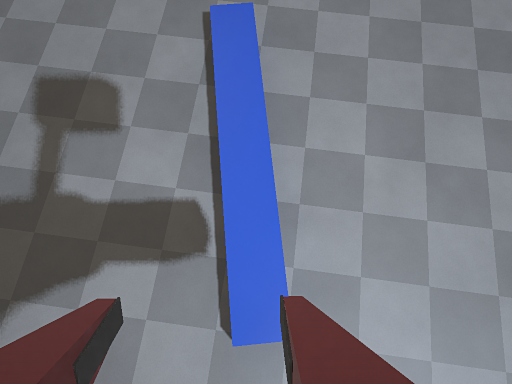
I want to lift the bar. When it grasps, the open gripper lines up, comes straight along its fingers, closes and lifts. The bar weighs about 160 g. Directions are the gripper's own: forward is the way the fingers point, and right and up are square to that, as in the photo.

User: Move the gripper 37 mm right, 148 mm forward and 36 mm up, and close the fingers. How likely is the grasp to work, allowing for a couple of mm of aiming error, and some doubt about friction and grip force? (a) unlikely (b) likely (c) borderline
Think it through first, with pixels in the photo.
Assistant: Open fingertips: (240, 146) and (315, 145)
Their height above the table: 7 mm
Way in: a finger hits the bar at (238, 157).
Answer: a

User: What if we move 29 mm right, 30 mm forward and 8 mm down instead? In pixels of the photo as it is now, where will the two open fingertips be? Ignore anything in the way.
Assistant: (213, 282) and (338, 280)

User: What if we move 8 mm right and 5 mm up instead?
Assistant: (143, 296) and (302, 294)

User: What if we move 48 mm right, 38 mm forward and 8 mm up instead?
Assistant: (255, 242) and (378, 241)

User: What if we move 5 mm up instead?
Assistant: (120, 298) and (280, 296)
